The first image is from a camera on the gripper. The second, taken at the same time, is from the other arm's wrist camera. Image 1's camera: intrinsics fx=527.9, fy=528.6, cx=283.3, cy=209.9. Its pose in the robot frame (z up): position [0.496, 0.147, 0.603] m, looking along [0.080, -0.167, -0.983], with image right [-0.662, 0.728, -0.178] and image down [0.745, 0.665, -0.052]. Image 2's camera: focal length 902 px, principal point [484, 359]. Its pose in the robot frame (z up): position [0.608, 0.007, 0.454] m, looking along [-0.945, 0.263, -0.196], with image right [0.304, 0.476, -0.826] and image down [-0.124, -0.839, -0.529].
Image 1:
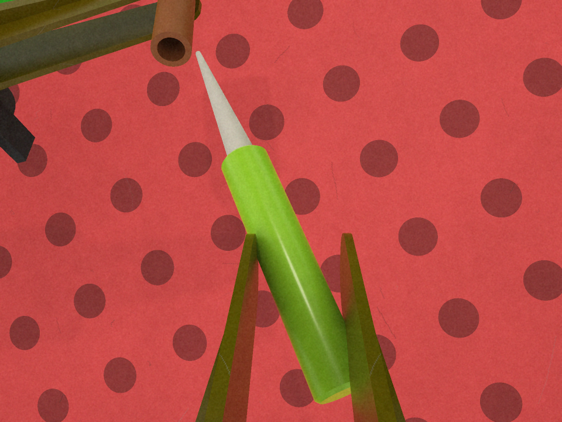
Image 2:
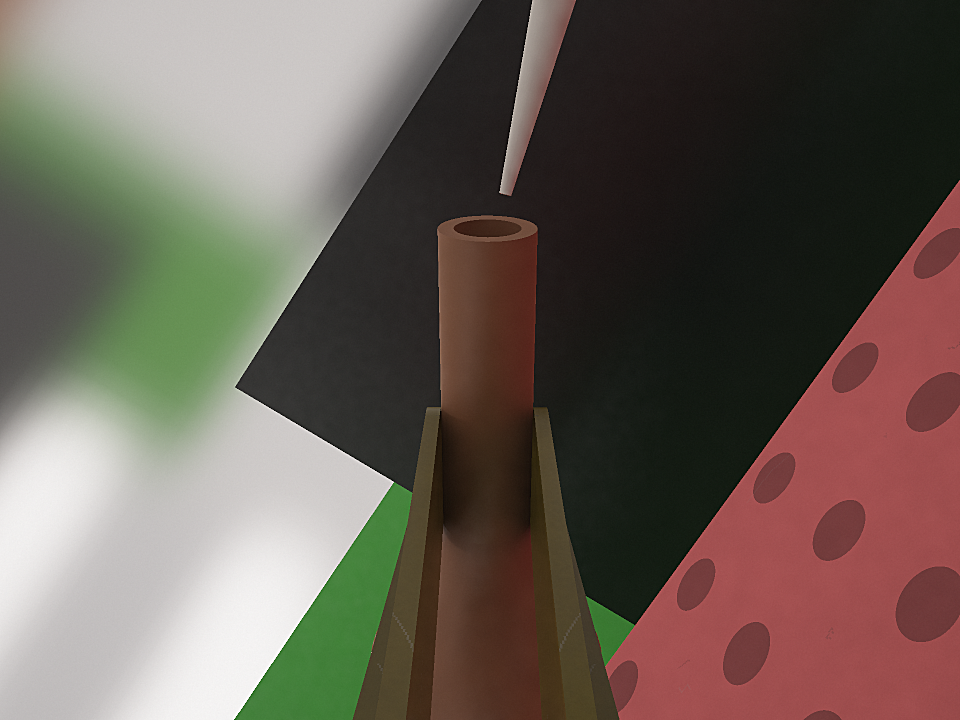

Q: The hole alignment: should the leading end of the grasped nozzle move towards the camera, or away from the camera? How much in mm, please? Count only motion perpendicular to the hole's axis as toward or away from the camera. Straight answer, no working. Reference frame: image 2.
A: Towards, 8.7 mm
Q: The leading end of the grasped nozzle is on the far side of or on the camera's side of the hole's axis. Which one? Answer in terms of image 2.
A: Far side
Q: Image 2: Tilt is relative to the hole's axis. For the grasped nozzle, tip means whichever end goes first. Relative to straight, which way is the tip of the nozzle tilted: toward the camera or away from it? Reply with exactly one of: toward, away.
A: toward
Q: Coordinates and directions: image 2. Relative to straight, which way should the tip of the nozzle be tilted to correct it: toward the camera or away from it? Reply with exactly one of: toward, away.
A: away
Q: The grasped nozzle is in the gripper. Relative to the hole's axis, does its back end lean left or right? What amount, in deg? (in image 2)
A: Right, 14 degrees
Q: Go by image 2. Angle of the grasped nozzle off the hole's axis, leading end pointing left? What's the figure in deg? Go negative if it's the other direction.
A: +14
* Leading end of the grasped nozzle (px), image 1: [197, 53]
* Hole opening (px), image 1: [171, 49]
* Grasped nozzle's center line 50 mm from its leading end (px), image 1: [248, 170]
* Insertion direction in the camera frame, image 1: [-0.06, -0.78, 0.62]
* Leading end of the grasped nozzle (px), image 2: [505, 194]
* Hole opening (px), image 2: [487, 228]
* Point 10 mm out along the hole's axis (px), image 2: [487, 153]
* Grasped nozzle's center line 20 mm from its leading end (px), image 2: [540, 54]
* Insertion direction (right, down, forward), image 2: [0.00, 0.92, 0.39]
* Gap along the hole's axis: 2.6 mm
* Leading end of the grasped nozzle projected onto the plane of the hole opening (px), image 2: [505, 212]
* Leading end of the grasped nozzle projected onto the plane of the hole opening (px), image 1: [198, 48]
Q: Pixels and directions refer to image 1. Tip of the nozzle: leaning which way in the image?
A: Left
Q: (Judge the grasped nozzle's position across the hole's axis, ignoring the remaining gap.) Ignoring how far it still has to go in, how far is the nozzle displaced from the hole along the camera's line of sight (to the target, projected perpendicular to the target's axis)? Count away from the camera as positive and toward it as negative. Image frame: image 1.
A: -2.1 mm
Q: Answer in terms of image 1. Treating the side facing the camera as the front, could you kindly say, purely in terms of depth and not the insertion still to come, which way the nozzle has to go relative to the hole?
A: Toward the back
